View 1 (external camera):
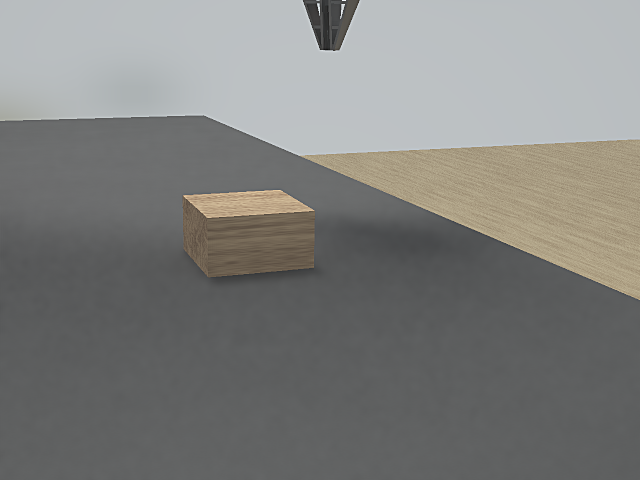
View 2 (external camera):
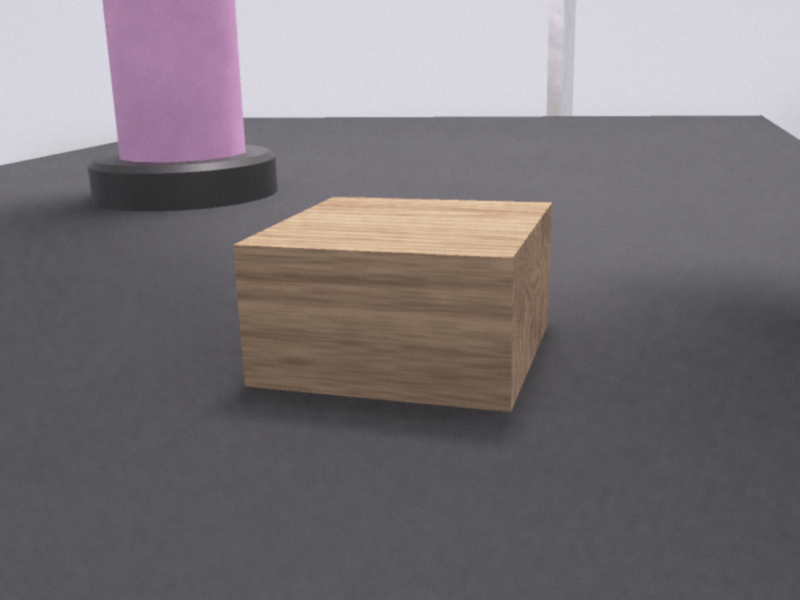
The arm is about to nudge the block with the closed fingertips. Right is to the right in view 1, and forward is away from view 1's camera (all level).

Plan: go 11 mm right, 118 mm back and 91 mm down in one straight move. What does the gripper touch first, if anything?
Nothing
